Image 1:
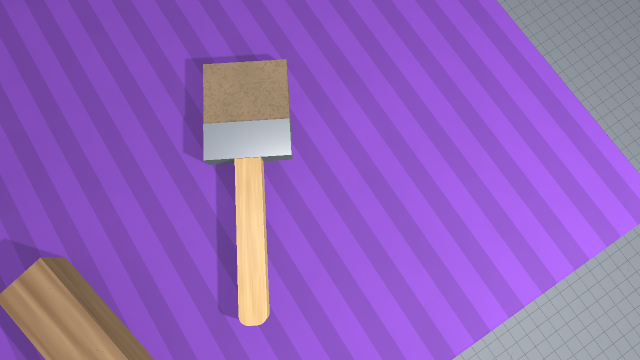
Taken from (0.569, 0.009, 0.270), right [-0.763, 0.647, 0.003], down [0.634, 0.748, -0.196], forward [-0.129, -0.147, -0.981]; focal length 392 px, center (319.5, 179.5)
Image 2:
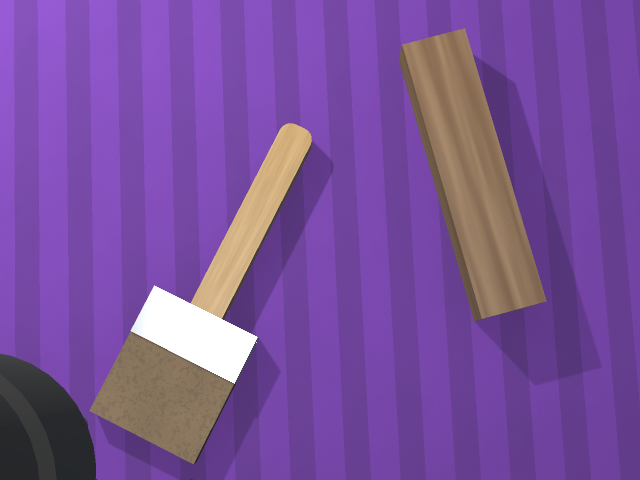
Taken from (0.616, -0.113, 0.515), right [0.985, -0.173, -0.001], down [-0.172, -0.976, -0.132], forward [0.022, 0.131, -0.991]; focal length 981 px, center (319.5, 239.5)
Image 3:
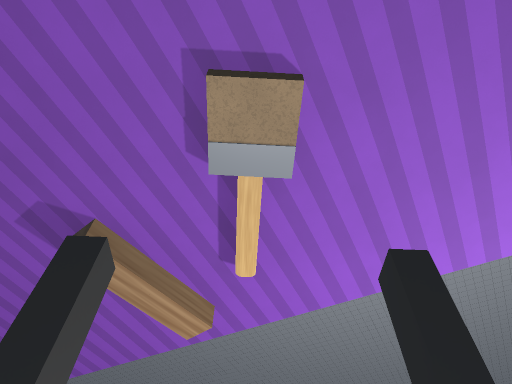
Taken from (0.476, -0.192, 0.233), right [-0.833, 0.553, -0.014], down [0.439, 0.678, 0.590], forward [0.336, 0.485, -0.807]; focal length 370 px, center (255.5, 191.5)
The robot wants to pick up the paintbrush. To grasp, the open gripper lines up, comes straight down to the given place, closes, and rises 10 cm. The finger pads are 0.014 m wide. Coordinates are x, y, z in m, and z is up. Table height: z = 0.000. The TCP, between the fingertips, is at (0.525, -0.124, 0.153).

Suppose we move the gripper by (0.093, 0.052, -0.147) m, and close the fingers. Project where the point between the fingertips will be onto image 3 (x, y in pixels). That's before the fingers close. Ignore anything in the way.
(193, 204)

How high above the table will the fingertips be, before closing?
0.006 m

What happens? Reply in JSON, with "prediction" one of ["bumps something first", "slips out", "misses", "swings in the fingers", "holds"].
{"prediction": "bumps something first"}

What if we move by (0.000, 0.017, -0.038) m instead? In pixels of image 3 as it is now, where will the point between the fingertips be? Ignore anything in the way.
(274, 214)

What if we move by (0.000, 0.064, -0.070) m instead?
(317, 232)
